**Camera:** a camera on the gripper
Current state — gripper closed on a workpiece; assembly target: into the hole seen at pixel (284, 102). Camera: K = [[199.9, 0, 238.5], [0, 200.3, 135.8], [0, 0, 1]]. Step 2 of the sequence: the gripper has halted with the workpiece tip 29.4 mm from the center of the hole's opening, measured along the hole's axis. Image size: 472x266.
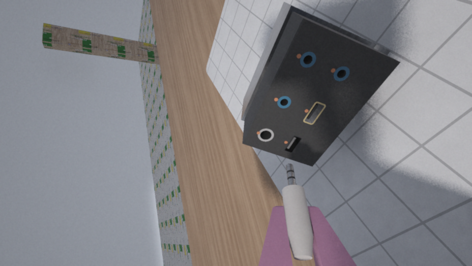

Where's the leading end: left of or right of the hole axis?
left
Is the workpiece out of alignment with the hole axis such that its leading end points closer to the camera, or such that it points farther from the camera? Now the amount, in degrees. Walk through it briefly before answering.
If it were straight, the workpiece would be seen about 45° from end-on
It's seen about 53° from end-on
Its back end leans 53 - 45 = 8° farther from the camera, so its leading end points closer to the camera
So: closer, 8°
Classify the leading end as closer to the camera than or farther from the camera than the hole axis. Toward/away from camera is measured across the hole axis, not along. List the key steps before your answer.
Leading end at [289, 164], hole at [284, 102]
Gap along the axis ≈ 29.4 mm
Pushed straight in, it lands at [282, 130]
Its miss has a component of 27.2 px farther from the camera
Scale that way ≈ 1.47 px/mm
Offset = 27.2 / 1.47 = 18.5 mm
So: farther
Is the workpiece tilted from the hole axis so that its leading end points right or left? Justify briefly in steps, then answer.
Leading end at [289, 164]
30 mm back along its center line: [298, 228]
If it were straight, that would be at [299, 222]
The difference has a component of 2.7 px left
At about 2.72 px/mm, that's 2.7 / 2.72 = 1.0 mm
Its back end leans asin(1.0 / 30) = 2° that way, so its leading end points right
So: right
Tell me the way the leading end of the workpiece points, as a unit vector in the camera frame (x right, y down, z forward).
[0.06, -0.70, 0.71]
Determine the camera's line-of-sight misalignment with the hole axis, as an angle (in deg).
28°
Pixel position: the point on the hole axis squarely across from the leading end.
[291, 133]
